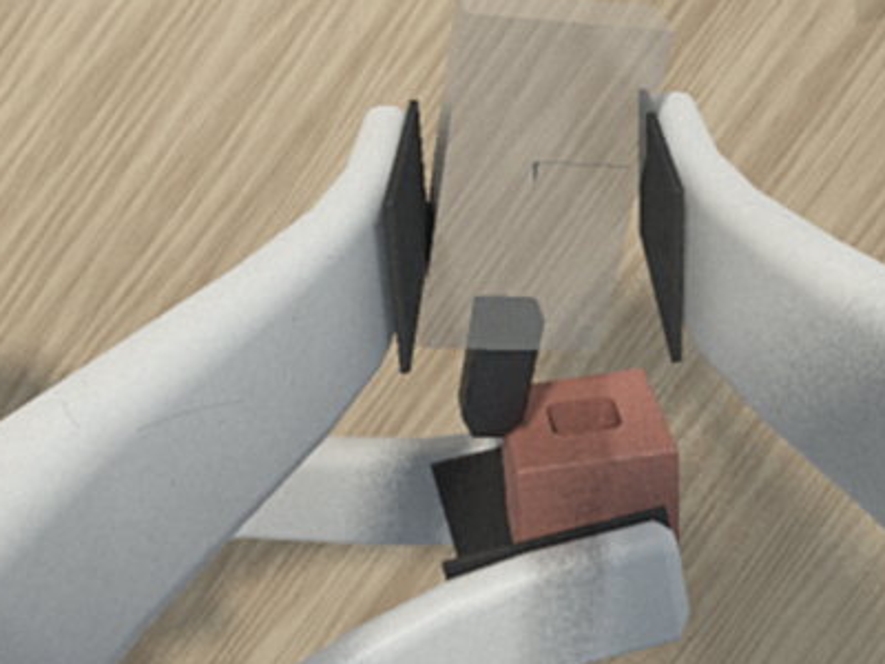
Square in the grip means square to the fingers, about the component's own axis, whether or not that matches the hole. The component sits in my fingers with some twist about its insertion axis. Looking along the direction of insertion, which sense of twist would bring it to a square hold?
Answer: Clockwise

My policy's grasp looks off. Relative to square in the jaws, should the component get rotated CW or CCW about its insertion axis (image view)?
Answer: CW

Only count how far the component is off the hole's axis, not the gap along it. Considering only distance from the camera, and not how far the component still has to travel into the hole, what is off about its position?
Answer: It is too close to the camera

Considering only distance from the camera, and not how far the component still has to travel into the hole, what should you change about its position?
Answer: Move it farther from the camera

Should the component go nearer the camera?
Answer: No

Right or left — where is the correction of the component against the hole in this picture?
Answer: Right

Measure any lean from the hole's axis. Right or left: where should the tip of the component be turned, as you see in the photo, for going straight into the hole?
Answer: right

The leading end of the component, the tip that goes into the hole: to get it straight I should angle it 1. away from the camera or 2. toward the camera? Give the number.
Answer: 2

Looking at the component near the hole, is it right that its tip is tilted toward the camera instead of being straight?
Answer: No

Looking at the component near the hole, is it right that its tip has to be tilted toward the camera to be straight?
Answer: Yes
